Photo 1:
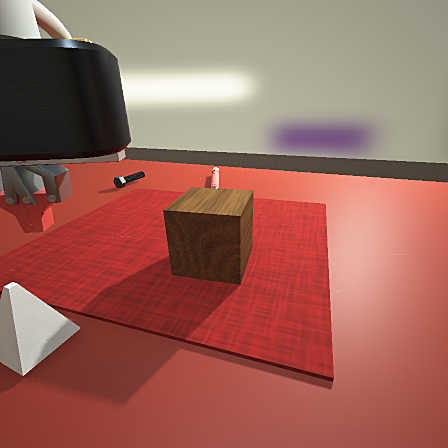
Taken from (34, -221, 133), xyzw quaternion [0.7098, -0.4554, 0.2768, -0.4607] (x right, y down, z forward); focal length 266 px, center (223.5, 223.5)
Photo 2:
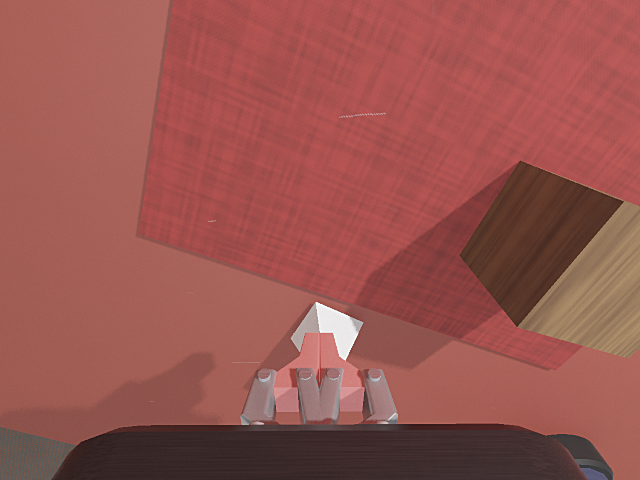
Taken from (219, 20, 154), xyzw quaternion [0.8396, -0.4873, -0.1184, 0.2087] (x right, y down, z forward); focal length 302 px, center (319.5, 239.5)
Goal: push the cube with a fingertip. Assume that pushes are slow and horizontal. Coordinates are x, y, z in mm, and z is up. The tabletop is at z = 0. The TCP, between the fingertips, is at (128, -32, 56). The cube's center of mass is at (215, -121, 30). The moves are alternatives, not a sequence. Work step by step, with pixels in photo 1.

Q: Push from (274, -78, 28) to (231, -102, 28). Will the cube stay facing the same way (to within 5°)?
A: Center of mass: (213, 231)
Path: (203, 204) to (203, 222)
Looking along the push, its line passes 9 mm right of the center of mass.
Pushing on the right turns it counterclockwise.
Answer: No

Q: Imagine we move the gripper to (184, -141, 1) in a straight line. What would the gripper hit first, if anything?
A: Path of the gripper's tip: (39, 227) to (219, 284)
Height above the table: 56 mm to 1 mm
After 87 mm, a finger hits the cube at (188, 230).
Answer: The cube

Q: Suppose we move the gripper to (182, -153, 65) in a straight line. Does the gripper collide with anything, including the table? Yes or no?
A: Path of the gripper's tip: (39, 227) to (230, 212)
Height above the table: 56 mm to 65 mm
Nothing is in the way.
Answer: No
